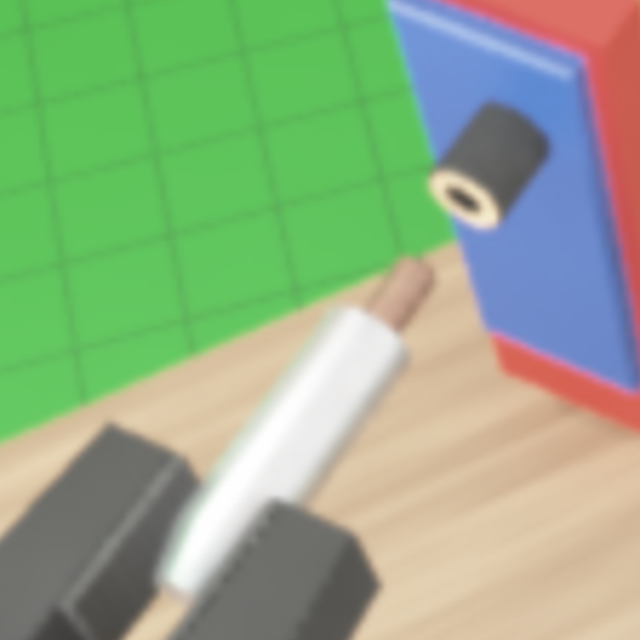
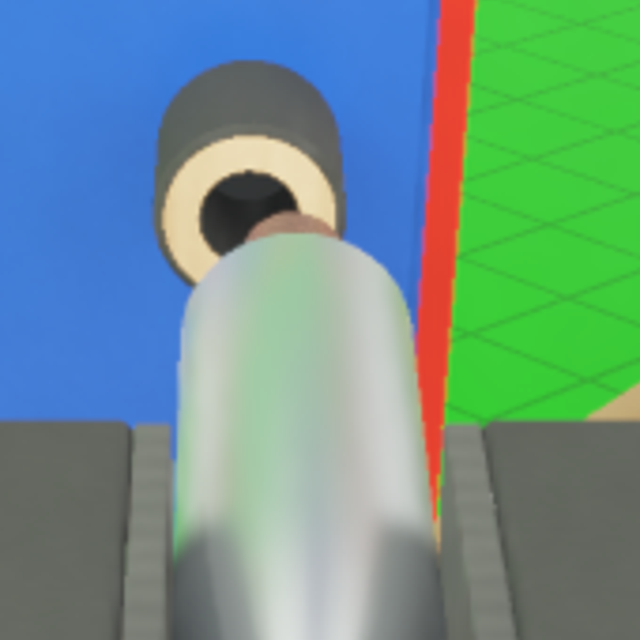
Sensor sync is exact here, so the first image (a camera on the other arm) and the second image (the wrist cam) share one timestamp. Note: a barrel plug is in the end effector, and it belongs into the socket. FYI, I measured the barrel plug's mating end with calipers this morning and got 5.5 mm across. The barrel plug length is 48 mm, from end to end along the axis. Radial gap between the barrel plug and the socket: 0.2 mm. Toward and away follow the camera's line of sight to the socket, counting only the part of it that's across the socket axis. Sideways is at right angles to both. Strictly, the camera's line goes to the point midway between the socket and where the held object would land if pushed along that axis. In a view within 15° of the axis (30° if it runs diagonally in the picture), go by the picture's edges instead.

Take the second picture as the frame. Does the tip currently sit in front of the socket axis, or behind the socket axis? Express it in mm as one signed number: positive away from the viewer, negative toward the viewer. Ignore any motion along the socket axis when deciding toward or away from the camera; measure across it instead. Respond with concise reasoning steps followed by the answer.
The second picture: tip at (293, 254), socket at (249, 218)
The first picture: tip at (421, 266), socket at (464, 199)
Let g be the gap along the axis, d the offset away from the second picture's camera, and s the offset to the right in the second picture
s ≈ 2.3 mm
In the second picture it looks 1.9 mm out along the axis: 0.35 g + 0.94 d - 0.02 s = 1.9
In the first picture it looks 9.5 mm out along the axis: 0.9 g + 0.36 d - 0.23 s = 9.5
Solving: g = 12.1 mm, d = -2.4 mm
So: -2.4

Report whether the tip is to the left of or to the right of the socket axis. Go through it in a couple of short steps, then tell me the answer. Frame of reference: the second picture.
Tip at (293, 254), socket at (249, 218)
Gap along the axis ≈ 12.1 mm
Pushed straight in, it lands at (289, 177)
Its miss has a component of 40.7 px to the right
Scale that way ≈ 17.76 px/mm
Offset = 40.7 / 17.76 = 2.3 mm
So: right

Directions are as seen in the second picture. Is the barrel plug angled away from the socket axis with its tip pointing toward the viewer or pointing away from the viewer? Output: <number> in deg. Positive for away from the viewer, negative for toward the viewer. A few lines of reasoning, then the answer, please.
If it were straight, the barrel plug would be seen about 21° from end-on
It's seen about 23° from end-on
Its rear end leans 23 - 21 = 2° away from the viewer, so its tip points toward the viewer
So: -2
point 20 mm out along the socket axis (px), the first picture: (374, 320)
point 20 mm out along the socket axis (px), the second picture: (252, 356)
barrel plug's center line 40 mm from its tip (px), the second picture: (307, 624)
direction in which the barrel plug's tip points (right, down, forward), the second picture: [0.00, -0.48, 0.88]
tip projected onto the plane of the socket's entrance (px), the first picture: (475, 193)

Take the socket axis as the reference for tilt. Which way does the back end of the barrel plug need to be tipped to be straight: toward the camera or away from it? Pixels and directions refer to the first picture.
The back end needs to be tipped toward the camera.

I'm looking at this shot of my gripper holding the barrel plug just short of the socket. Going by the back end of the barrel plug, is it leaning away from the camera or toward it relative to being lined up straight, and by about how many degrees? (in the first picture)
Away from the camera, 2°
